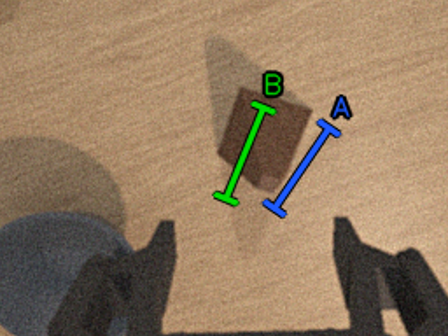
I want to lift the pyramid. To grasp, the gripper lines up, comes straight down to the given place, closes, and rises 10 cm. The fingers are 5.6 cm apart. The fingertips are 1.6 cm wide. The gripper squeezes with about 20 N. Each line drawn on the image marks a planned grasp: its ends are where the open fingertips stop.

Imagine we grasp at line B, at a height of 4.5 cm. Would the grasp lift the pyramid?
Yes.
